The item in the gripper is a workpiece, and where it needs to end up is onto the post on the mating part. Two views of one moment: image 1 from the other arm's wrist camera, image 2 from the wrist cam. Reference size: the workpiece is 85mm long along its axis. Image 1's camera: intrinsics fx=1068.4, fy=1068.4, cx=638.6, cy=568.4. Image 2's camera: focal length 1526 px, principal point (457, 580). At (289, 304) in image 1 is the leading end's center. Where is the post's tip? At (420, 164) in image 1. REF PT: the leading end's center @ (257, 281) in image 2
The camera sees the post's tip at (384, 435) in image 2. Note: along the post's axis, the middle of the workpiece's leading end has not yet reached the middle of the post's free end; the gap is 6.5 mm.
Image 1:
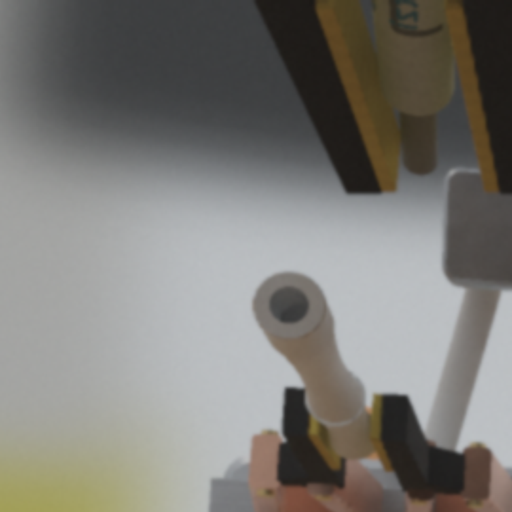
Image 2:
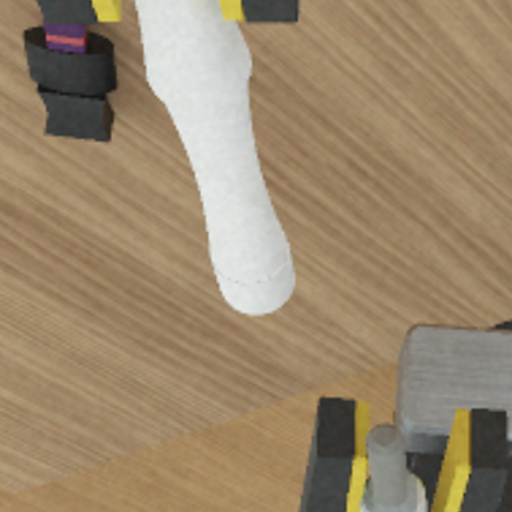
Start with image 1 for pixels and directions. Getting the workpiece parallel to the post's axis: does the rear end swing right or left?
left
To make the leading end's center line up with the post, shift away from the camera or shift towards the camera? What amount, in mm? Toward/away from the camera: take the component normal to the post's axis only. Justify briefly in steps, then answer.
Leading end at (289, 304), post at (420, 164)
Gap along the axis ≈ 6.5 mm
Pushed straight on, it lands at (282, 282)
Its miss has a component of 107.9 px towards the camera
Scale that way ≈ 5.67 px/mm
Offset = 107.9 / 5.67 = 19.0 mm
So: away, 19.0 mm
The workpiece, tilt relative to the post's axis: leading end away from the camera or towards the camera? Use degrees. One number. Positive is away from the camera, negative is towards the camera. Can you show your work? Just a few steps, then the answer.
Leading end at (289, 304)
50 mm back along its center line: (334, 393)
If it were straight, that would be at (325, 436)
The difference has a component of 40.2 px away from the camera
At about 4.59 px/mm, that's 40.2 / 4.59 = 8.8 mm
Its rear end leans asin(8.8 / 50) = 10° that way, so its leading end points towards the camera
So: -10
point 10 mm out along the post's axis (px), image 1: (422, 203)
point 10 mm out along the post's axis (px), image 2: (379, 397)
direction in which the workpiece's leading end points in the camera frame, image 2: [0.00, 0.28, 0.96]
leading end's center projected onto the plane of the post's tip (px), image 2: (264, 308)
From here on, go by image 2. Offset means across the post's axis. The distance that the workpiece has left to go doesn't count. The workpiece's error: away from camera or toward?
Away from the camera.
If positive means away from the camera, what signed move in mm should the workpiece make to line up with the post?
-26.2 mm
